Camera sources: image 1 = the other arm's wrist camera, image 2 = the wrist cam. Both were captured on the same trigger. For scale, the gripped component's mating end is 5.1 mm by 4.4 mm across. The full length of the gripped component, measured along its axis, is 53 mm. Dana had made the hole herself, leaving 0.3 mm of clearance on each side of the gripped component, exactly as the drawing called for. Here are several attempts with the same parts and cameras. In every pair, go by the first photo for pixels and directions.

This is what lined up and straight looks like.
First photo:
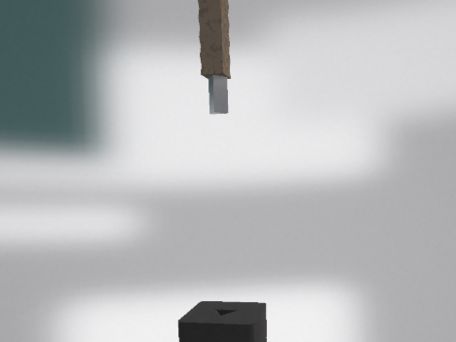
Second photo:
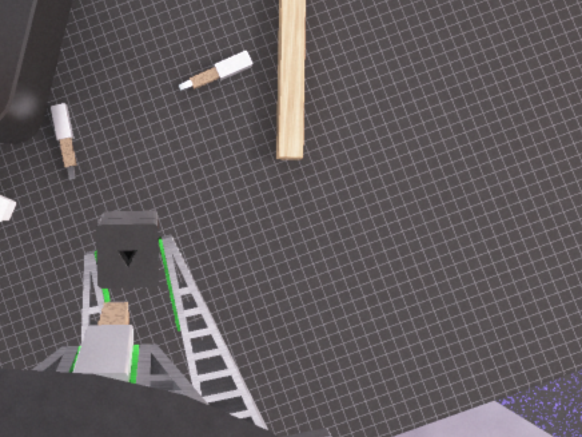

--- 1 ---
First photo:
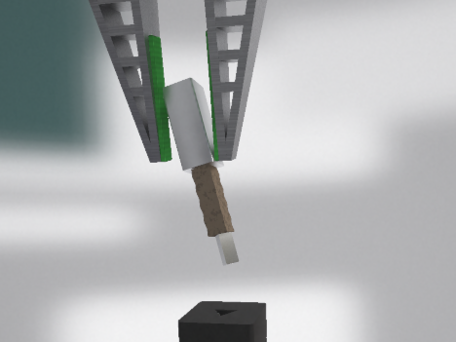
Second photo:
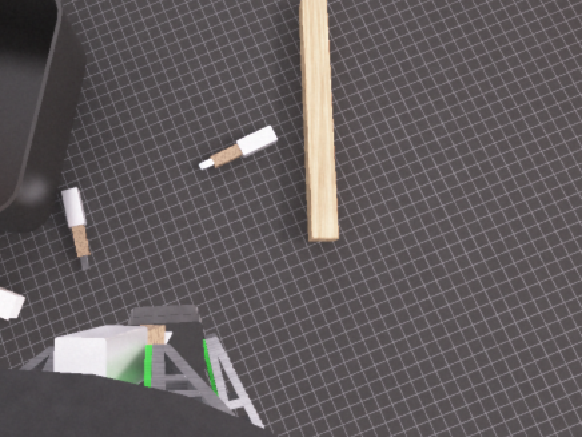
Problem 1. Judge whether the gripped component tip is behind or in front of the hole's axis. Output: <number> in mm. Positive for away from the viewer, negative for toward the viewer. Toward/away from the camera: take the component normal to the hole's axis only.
9
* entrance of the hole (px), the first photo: x=224, y=311
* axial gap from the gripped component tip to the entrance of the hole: 12 mm

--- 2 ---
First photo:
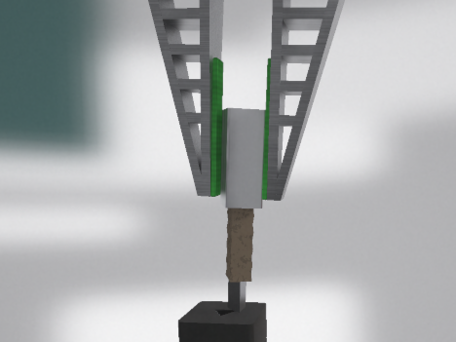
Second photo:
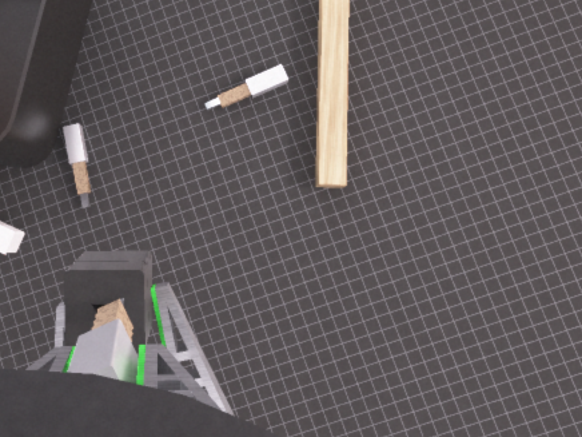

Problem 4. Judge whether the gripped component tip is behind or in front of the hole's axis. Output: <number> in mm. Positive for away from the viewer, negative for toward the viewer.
1
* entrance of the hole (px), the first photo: x=224, y=311
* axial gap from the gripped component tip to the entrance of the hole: 0 mm
